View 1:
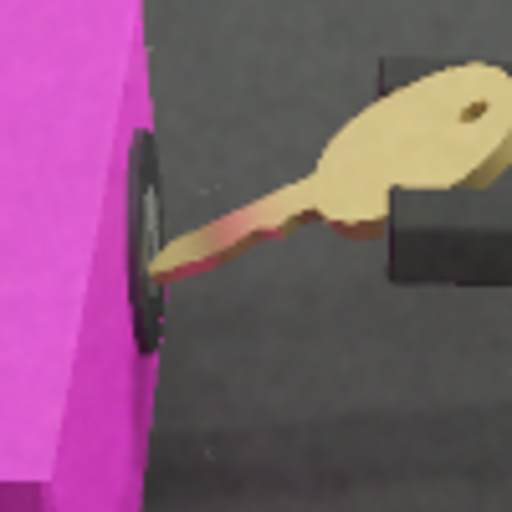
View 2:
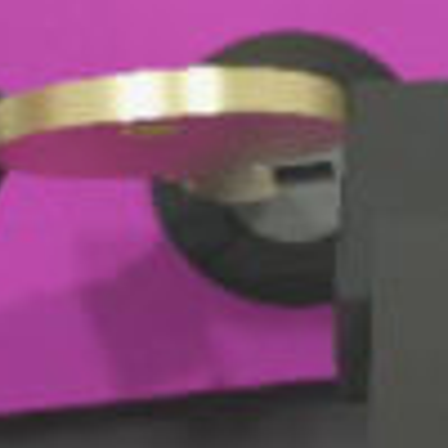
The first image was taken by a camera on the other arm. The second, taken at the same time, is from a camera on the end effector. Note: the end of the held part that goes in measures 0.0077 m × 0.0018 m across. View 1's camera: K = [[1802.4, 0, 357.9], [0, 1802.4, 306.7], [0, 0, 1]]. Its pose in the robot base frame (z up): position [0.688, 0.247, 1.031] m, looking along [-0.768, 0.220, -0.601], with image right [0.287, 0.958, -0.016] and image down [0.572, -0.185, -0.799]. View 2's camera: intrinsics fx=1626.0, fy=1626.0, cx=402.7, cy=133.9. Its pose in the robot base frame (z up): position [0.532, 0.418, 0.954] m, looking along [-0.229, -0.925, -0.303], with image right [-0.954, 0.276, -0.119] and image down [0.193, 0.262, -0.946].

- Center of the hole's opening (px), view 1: (151, 242)
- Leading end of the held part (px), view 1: (153, 275)
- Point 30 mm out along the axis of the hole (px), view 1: (397, 237)
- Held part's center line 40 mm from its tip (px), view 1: (450, 135)
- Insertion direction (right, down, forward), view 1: [-1.00, 0.02, 0.00]
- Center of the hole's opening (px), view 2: (293, 174)
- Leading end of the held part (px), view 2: (237, 193)
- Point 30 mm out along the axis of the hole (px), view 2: (269, 300)
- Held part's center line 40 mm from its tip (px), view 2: (160, 119)
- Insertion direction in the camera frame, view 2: [0.00, -0.30, 0.95]
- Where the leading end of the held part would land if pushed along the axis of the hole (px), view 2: (238, 191)
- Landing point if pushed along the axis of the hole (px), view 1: (149, 275)
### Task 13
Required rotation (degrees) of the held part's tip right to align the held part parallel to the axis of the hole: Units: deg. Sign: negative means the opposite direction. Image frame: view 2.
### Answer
-9
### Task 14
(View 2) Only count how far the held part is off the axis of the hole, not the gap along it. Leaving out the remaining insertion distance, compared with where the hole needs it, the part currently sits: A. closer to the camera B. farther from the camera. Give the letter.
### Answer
B
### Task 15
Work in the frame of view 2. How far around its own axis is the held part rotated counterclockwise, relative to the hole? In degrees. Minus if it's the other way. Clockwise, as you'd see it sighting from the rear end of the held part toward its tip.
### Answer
-1
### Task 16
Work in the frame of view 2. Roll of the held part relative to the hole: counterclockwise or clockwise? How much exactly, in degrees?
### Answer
Clockwise, 1°
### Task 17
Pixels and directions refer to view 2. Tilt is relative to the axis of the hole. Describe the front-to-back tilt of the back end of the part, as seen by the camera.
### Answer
Leaning toward the camera
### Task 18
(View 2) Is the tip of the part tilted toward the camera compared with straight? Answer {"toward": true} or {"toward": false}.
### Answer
{"toward": false}
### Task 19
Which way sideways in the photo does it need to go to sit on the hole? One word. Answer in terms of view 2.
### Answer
right
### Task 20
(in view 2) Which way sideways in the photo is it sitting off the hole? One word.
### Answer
left
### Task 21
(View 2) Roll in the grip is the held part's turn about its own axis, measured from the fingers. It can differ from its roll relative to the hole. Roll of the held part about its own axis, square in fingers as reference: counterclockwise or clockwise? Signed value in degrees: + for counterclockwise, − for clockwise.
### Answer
5
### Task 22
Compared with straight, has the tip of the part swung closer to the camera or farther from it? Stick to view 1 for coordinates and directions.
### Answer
farther
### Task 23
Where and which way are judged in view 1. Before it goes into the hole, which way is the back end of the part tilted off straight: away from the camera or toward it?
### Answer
The back end is tilted 16° toward the camera.
